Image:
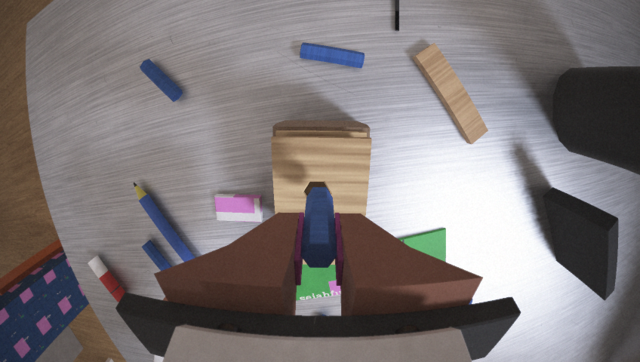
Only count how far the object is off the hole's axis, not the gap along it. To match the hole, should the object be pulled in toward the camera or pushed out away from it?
Pushed out
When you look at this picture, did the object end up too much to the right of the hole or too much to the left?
right
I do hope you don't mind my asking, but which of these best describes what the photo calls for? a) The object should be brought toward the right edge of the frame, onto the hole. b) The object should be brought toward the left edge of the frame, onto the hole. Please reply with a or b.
b
